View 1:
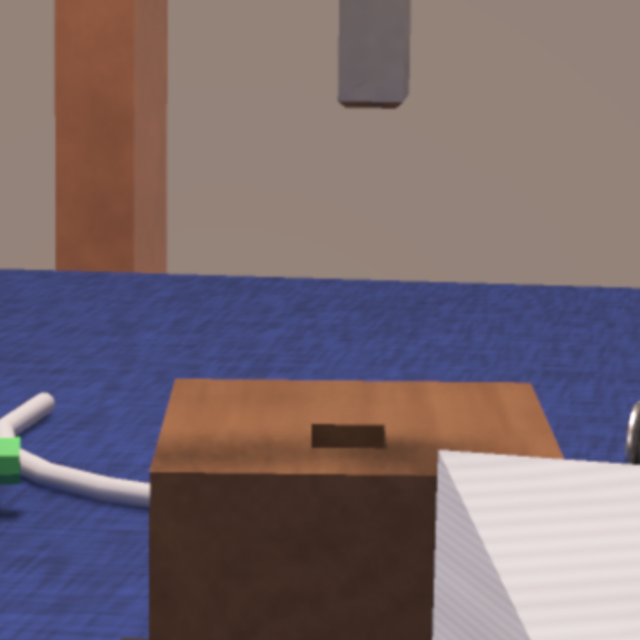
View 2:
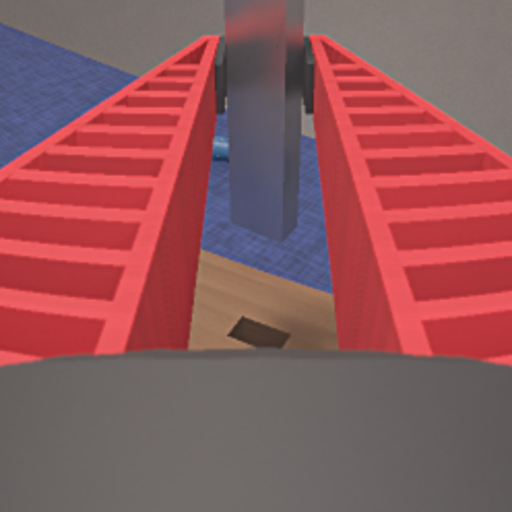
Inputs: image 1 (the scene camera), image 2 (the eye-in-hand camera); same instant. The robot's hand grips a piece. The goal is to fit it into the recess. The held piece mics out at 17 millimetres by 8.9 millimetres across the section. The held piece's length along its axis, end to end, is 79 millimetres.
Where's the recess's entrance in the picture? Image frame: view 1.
(348, 435)
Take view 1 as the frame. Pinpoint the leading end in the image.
(373, 104)
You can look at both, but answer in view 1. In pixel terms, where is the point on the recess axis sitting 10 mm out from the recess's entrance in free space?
(349, 365)
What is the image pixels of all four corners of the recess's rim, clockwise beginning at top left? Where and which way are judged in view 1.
(311, 423), (384, 424), (387, 448), (311, 447)
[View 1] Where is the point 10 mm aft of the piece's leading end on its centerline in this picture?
(375, 31)
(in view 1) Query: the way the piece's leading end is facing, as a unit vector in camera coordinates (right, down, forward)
[-0.01, 0.98, 0.21]
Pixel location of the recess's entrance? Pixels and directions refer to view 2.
(259, 335)
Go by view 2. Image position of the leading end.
(264, 227)
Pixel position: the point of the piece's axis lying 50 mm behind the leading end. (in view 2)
(264, 70)
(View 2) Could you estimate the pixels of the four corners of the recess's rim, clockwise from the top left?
(242, 315), (291, 334), (277, 355), (226, 335)
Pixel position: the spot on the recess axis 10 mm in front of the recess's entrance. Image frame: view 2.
(259, 316)
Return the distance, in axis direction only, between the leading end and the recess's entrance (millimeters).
46.4 mm
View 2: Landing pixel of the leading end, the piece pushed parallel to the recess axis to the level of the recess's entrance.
(263, 330)
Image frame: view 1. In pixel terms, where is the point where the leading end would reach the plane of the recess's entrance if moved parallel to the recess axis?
(368, 436)
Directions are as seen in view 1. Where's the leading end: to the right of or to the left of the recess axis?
right
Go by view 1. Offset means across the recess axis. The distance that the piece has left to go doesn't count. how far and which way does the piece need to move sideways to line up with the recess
2.8 mm left
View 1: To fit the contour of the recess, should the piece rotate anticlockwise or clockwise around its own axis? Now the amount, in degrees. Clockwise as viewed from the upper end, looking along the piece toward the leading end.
anticlockwise, 4.5°
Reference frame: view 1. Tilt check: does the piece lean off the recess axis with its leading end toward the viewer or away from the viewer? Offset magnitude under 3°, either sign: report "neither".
neither
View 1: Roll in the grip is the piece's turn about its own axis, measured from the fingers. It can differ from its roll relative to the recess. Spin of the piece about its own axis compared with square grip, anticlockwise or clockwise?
clockwise
